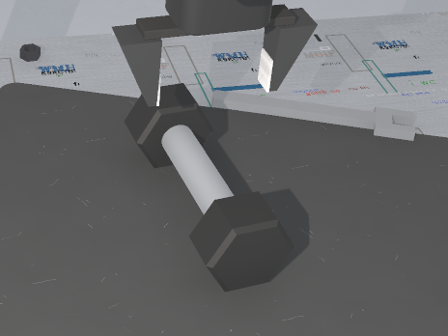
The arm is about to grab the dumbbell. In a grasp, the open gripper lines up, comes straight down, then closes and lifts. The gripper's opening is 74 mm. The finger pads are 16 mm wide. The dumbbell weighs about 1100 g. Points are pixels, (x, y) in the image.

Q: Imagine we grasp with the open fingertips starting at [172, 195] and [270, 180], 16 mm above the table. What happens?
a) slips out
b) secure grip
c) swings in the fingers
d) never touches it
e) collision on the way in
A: b
